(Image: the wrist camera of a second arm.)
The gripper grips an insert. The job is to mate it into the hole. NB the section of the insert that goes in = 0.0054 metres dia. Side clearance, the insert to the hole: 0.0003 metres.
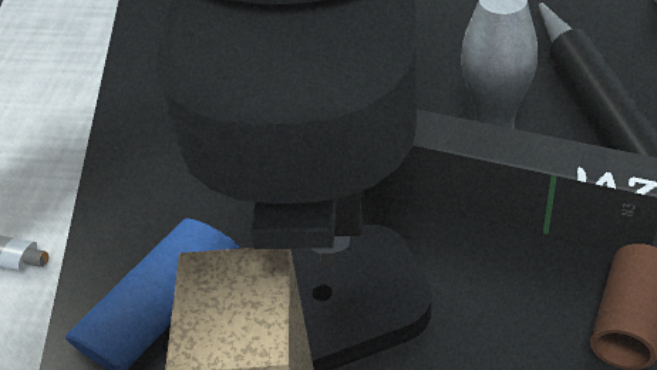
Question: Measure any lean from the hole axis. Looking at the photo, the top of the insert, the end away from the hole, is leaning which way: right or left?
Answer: right
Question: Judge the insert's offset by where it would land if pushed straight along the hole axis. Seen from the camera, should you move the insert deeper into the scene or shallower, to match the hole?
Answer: Shallower
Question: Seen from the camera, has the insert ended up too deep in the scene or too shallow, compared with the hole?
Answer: Too deep
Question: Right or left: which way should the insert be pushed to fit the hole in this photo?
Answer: It should be pushed to the left.
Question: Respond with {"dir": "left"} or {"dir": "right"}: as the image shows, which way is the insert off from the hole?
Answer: {"dir": "right"}
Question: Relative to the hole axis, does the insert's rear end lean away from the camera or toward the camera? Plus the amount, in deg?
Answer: Hard to tell from this view: somewhere between 7° toward and 22° away. I'd look again from closer, or from another side.
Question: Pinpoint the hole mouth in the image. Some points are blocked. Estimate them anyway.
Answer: [322, 292]
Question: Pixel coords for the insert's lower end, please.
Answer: [329, 260]
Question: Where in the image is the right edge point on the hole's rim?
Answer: [332, 290]
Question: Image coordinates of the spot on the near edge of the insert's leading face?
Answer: [330, 266]
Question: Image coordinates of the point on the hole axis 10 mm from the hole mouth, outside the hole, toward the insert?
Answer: [319, 272]
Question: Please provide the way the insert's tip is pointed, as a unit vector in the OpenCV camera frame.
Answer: [-0.13, 0.76, 0.64]
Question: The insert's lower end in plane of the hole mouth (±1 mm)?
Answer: No
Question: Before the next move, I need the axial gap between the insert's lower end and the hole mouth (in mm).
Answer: 10.0 mm
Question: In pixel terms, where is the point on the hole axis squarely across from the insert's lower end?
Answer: [319, 272]
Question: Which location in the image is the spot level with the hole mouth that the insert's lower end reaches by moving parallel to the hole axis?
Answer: [332, 280]
